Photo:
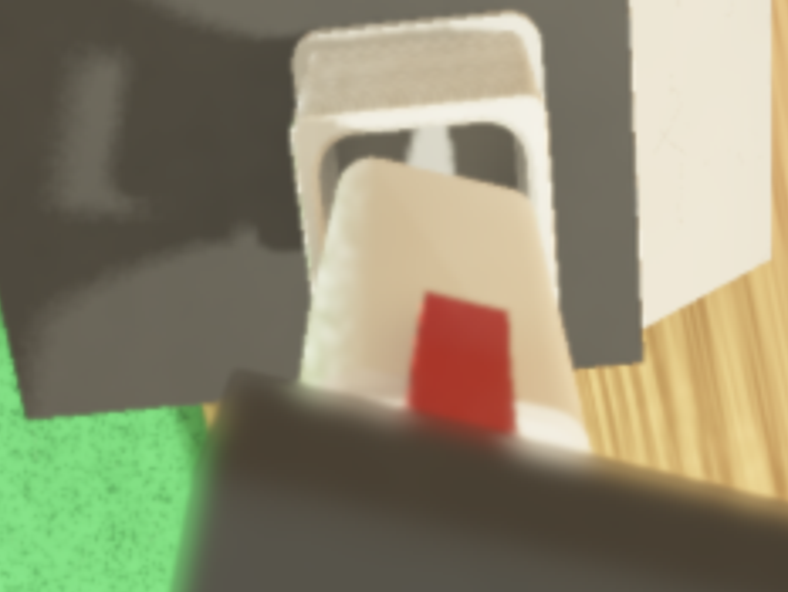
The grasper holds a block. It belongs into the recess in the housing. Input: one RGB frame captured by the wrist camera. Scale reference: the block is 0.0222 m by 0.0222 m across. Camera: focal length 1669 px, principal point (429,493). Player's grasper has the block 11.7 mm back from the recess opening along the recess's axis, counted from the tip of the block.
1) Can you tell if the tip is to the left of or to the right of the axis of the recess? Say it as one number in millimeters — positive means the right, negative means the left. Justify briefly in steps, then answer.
Tip at (422,266), recess at (428,231)
Gap along the axis ≈ 11.7 mm
Pushed straight in, it lands at (421,233)
Its miss has a component of 7.3 px to the left
Scale that way ≈ 8.49 px/mm
Offset = 7.3 / 8.49 = 0.9 mm
Answer: -0.9

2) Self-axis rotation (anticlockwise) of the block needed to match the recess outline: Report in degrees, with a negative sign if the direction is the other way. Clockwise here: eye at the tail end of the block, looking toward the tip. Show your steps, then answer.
Across its tip, its midline runs from (333,246) to (510,286)
Matched to the recess, that would run from (331,275) to (513,257)
So it's rolled about 19° clockwise
Answer: +19

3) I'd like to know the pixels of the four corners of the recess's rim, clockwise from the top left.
(312,139), (524,118), (538,318), (338,337)

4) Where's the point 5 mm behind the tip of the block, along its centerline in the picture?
(422,281)

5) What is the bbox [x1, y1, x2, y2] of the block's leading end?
[314, 158, 534, 368]

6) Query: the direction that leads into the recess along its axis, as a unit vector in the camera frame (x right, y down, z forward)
[-0.01, -0.45, 0.89]

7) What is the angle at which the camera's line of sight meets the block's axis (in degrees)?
19°

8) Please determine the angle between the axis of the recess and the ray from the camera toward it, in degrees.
18°

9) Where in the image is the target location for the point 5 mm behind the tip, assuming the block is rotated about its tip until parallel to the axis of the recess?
(422,281)
